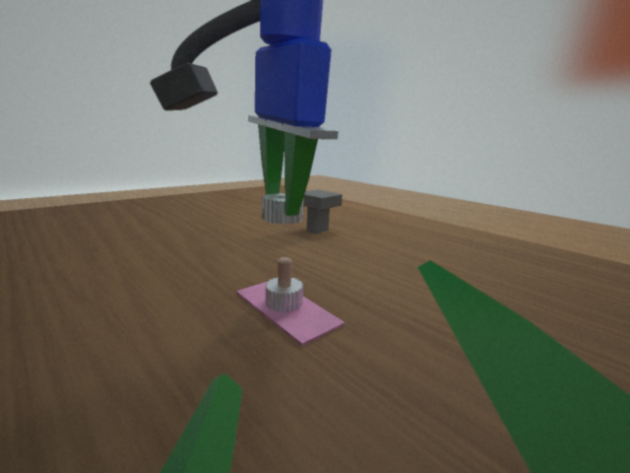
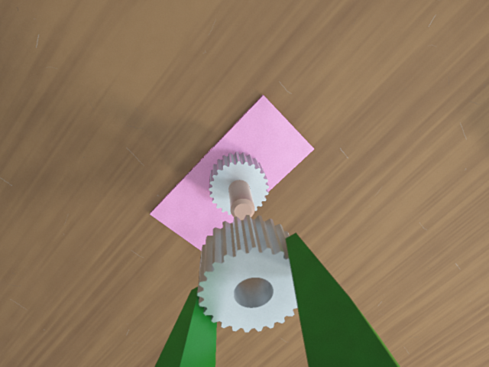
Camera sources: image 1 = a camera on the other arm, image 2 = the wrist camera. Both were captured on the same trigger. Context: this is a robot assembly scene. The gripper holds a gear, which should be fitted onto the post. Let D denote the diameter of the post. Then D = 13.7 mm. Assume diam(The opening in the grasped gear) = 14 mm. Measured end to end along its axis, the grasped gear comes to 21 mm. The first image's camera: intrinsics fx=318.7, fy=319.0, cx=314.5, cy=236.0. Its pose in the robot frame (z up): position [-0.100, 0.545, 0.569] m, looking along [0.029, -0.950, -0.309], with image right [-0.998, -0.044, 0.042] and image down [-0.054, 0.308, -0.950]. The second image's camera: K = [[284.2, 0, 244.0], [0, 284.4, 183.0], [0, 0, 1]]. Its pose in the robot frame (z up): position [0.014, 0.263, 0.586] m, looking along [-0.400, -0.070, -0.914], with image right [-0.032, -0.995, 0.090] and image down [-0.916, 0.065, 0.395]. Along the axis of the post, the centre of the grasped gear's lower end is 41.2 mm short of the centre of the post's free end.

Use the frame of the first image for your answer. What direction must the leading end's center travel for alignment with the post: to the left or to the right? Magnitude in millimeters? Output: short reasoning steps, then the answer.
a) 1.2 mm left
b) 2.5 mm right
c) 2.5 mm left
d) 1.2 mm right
Leading end at [282, 218], post at [284, 258]
Gap along the axis ≈ 41.2 mm
Pushed straight on, it lands at [282, 259]
Its miss has a component of 2.5 px to the left
Scale that way ≈ 1.02 px/mm
Offset = 2.5 / 1.02 = 2.5 mm
Answer: b
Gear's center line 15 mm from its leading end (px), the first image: [283, 203]
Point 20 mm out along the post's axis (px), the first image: [285, 239]
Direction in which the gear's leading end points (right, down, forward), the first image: [-0.05, 0.95, 0.31]
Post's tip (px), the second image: [243, 211]
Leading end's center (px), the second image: [247, 255]
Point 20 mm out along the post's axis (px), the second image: [246, 231]
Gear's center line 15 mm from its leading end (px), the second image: [251, 281]
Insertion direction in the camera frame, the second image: [-0.09, -0.40, 0.91]
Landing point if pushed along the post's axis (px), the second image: [240, 208]

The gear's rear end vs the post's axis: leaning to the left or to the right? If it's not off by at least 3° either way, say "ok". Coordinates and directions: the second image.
ok
